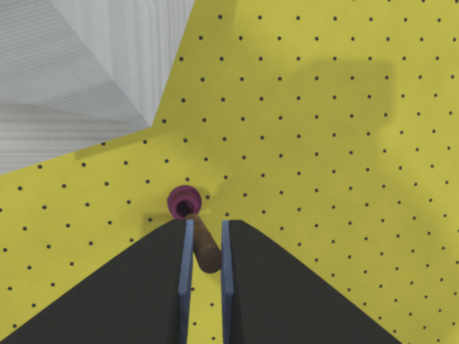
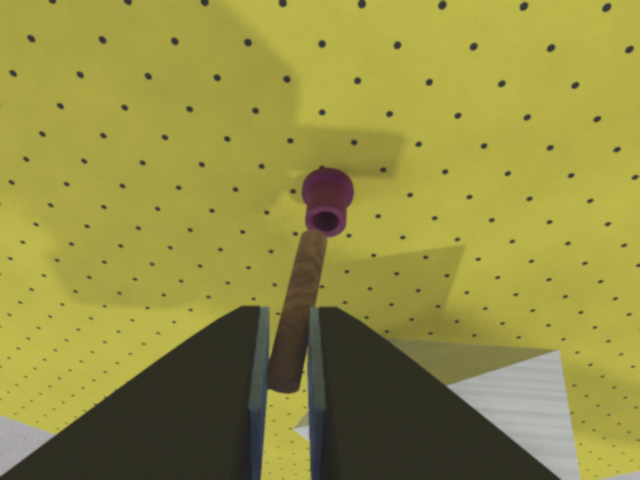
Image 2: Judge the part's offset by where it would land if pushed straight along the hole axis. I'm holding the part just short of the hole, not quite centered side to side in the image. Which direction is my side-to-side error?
Leftward.

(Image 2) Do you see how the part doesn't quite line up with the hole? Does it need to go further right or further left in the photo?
It needs to go further right.

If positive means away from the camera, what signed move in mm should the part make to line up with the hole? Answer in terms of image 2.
+3 mm

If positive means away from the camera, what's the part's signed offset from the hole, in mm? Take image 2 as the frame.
-3 mm

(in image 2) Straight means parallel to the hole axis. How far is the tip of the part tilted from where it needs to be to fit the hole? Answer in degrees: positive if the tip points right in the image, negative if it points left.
+5.1°

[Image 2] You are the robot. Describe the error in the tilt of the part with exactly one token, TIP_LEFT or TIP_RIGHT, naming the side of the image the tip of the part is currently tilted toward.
TIP_RIGHT

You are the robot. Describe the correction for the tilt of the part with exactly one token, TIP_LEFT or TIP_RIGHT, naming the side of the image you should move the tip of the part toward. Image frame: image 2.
TIP_LEFT
